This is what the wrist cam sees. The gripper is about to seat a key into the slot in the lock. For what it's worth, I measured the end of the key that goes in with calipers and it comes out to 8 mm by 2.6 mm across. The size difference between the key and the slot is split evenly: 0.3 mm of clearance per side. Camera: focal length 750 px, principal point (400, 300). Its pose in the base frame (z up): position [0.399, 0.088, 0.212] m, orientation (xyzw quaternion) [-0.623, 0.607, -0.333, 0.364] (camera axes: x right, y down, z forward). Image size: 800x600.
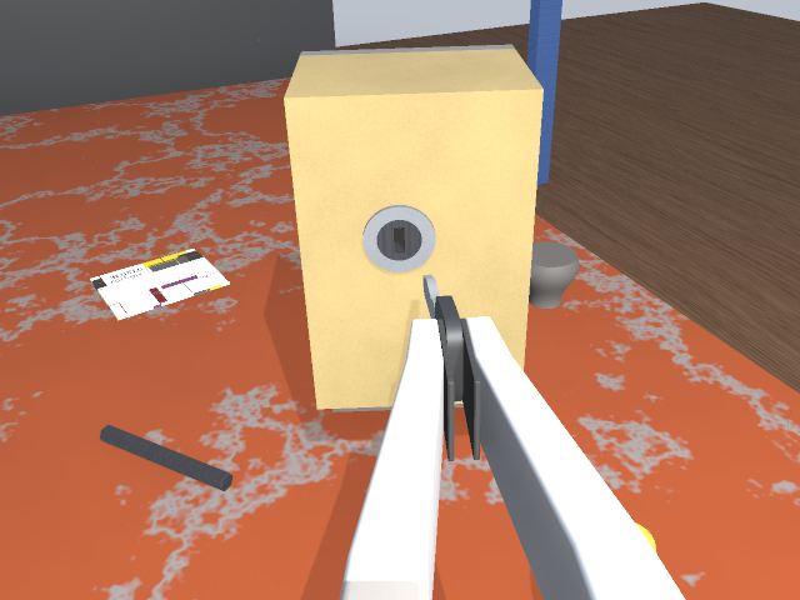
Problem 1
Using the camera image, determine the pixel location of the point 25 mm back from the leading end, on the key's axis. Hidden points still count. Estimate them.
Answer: (438, 314)
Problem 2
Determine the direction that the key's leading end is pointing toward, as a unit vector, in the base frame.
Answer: [0.99, 0.13, -0.11]
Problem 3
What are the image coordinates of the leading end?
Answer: (427, 278)
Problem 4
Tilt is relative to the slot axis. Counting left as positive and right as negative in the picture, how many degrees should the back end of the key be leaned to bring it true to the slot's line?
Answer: 4°
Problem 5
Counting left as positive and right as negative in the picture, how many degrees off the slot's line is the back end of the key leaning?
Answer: -4°
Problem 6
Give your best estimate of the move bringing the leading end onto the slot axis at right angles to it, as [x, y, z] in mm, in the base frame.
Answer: [-0.5, 7.9, 7.1]
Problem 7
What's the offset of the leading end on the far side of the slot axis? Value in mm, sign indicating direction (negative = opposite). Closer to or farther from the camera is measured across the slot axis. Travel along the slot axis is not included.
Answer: 7.6
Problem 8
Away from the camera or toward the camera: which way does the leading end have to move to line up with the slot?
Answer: toward
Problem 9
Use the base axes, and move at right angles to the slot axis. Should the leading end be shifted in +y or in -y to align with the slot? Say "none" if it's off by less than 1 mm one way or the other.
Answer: +y
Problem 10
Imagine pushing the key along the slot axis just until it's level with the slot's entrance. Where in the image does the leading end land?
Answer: (425, 260)
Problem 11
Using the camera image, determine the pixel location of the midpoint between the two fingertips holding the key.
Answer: (451, 353)
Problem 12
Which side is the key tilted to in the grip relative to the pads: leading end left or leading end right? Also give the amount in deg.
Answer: 4° left
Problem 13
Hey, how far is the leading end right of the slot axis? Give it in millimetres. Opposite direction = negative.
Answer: 7.4
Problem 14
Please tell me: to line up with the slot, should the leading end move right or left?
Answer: left
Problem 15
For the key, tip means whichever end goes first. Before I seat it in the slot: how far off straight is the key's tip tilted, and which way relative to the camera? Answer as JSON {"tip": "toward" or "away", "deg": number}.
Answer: {"tip": "away", "deg": 6}
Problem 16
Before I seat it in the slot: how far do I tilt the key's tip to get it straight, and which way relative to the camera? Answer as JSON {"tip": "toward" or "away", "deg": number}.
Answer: {"tip": "toward", "deg": 6}
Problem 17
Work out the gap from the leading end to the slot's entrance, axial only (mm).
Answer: 11.8
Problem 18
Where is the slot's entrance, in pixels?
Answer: (399, 240)
